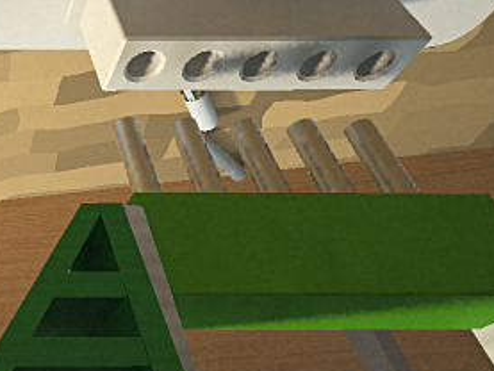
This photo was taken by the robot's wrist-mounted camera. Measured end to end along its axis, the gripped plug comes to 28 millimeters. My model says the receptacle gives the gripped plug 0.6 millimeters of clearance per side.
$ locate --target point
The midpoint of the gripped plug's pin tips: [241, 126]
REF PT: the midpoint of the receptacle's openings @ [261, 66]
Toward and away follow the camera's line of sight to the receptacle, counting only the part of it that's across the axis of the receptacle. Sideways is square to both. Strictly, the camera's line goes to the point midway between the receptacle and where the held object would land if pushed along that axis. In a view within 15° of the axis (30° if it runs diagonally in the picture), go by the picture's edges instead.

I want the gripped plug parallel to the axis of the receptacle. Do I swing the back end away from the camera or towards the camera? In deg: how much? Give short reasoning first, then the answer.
If it were straight, the gripped plug would be seen about 53° from end-on
It's seen about 54° from end-on
Its back end leans 54 - 53 = 1° away from the camera, so its leading end points towards the camera
Answer: 1° towards
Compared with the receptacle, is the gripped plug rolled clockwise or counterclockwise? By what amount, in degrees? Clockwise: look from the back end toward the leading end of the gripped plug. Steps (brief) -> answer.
Across its leading end, its midline runs from [113, 125] to [368, 127]
Matched to the receptacle, that would run from [112, 127] to [369, 125]
So it's rolled about 1° clockwise
Answer: 1° clockwise
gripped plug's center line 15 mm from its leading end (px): [287, 217]
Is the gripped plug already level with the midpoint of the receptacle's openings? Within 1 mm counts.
no
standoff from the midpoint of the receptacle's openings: 7.2 mm
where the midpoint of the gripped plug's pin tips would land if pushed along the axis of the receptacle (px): [222, 90]
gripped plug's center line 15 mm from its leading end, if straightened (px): [289, 215]
